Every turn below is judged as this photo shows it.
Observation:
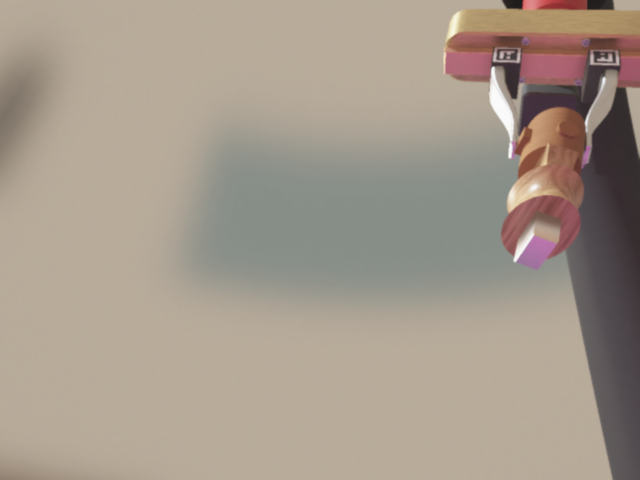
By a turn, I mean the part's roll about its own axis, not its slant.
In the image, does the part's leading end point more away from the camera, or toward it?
toward

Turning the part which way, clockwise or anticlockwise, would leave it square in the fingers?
anticlockwise
